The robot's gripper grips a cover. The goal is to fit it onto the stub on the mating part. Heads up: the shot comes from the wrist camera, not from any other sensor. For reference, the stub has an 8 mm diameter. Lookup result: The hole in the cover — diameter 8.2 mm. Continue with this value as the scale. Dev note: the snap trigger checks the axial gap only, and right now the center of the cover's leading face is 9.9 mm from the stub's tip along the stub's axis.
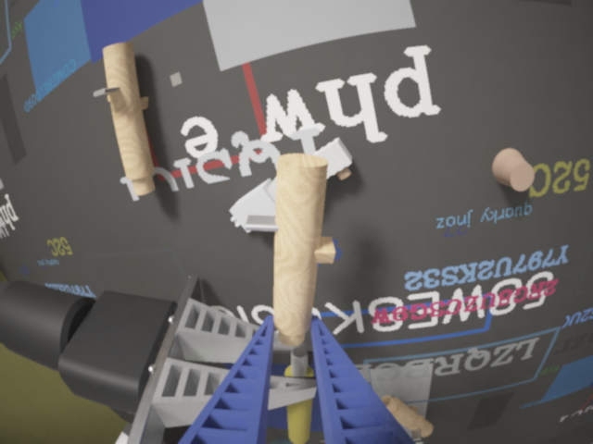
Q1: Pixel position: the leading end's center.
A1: [291, 337]
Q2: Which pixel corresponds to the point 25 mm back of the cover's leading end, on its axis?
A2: [293, 297]
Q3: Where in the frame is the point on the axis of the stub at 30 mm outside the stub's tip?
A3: [299, 308]
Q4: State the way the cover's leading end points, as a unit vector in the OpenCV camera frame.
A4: [-0.07, 0.90, 0.43]
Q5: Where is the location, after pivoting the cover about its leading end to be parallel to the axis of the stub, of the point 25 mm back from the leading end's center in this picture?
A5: [290, 297]
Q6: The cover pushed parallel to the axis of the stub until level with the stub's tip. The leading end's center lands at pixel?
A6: [291, 350]
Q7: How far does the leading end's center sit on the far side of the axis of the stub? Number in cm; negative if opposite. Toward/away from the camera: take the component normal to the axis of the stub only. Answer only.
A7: 0.13
